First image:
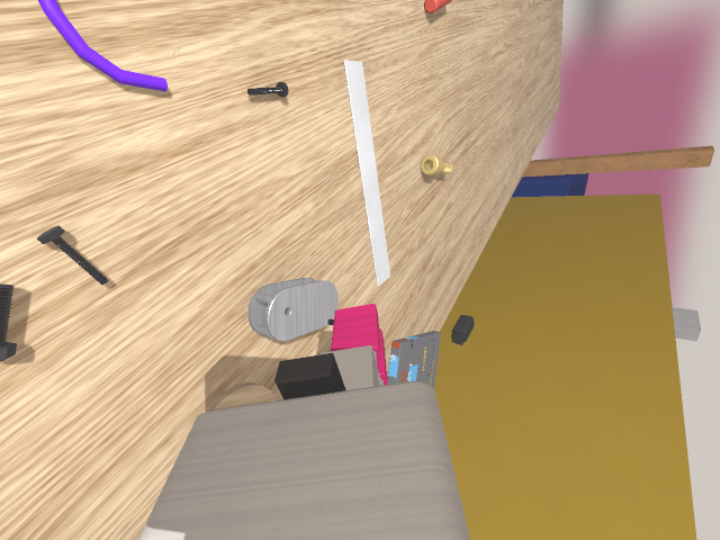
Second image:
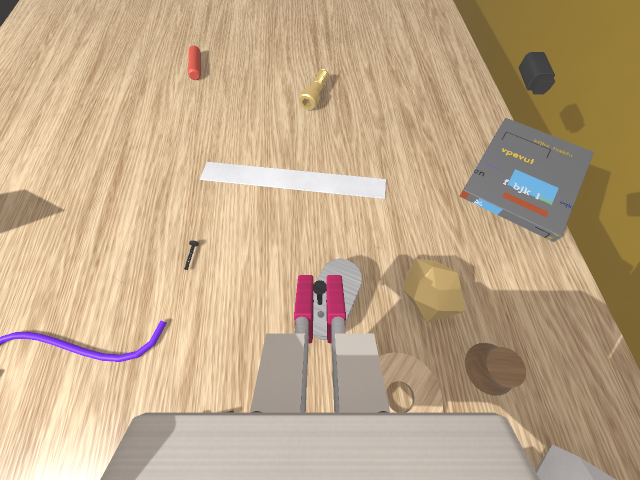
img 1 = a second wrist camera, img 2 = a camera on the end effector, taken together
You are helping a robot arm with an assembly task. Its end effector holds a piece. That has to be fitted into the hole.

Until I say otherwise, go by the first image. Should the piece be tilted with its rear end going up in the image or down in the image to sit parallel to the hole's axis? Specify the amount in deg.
Unclear from this view: somewhere between 26° up and 41° down. I'd look again from closer, or from another side.
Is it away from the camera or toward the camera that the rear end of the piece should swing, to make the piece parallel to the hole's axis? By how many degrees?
Unclear from this view: somewhere between 61° toward and 6° away. I'd look again from closer, or from another side.
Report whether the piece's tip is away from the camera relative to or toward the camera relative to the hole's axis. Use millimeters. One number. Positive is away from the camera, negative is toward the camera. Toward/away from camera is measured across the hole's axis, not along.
0
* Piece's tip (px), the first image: (329, 321)
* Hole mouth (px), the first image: (287, 311)
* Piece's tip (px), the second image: (319, 302)
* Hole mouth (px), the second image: (320, 314)
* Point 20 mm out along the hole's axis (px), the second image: (320, 307)
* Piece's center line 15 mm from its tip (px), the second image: (319, 292)
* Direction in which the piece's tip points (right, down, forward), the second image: [0.00, 0.53, 0.85]
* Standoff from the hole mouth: 29 mm
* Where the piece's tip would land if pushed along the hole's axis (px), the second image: (321, 313)
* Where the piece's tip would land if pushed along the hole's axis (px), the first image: (288, 311)
